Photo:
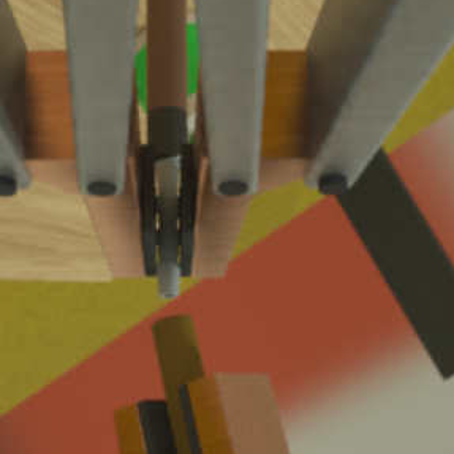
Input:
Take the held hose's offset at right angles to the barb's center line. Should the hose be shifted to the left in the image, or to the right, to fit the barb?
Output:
It should be shifted to the left.
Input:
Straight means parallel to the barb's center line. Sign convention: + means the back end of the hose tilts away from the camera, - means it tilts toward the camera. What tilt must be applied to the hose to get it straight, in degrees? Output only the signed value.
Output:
+3
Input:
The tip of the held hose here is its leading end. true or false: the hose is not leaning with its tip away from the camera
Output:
false
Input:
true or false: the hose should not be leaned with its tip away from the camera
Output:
true
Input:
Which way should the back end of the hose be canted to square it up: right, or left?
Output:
It should be canted left.
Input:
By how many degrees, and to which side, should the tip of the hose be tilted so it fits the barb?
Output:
11° to the right
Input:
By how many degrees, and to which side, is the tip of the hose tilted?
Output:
11° to the left
